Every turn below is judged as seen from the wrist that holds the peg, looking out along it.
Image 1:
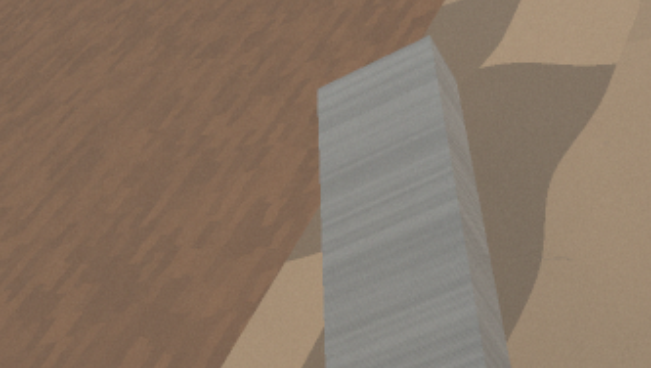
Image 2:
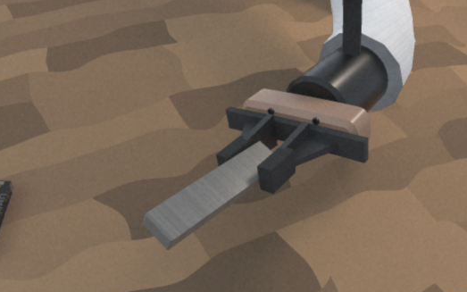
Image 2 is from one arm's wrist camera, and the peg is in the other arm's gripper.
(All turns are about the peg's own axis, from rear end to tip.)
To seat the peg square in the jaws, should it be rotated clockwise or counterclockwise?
Clockwise

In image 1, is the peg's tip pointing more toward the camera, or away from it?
Away
